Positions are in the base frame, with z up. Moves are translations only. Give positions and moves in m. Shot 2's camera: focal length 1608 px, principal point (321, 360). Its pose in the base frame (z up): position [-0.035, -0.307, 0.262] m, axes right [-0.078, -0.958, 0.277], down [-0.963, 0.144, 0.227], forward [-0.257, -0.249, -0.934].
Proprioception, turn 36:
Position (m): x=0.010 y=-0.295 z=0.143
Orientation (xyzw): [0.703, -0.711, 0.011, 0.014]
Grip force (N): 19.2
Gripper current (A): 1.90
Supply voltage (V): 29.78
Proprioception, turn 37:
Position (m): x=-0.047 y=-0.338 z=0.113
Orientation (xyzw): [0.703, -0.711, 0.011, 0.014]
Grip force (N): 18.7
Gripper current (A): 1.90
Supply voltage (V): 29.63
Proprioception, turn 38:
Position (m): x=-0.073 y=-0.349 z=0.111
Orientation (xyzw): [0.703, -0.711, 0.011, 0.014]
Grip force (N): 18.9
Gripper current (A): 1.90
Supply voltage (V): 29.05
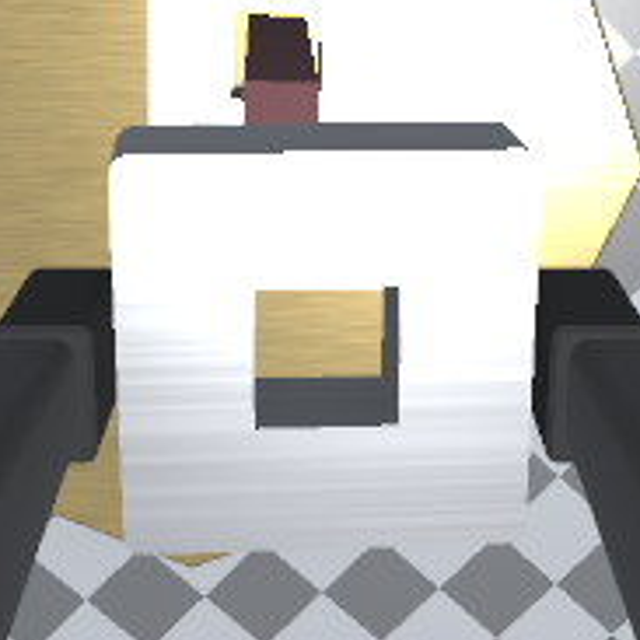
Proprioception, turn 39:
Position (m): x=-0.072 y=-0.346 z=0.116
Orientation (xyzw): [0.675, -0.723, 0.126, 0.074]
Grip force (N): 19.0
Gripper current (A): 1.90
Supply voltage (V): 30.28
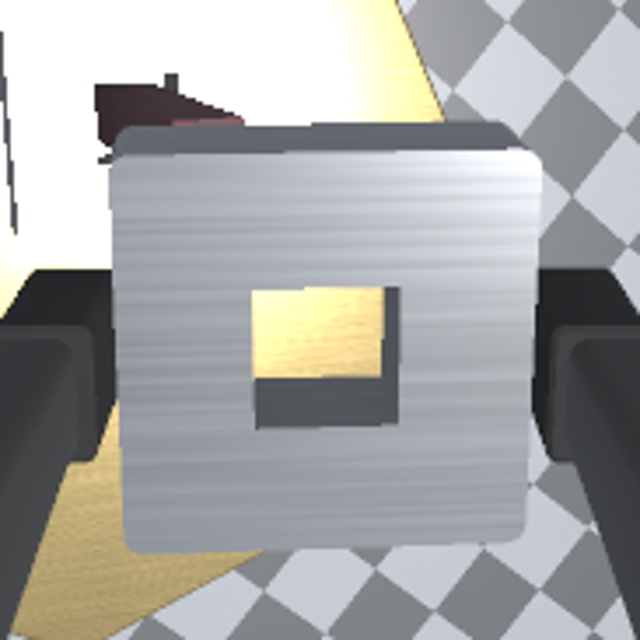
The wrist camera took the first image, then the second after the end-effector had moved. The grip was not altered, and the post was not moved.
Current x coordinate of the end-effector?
-0.072 m
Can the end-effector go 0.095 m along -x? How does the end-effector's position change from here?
x=-0.095 y=0.000 z=0.000
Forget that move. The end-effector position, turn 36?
x=0.010 y=-0.295 z=0.143
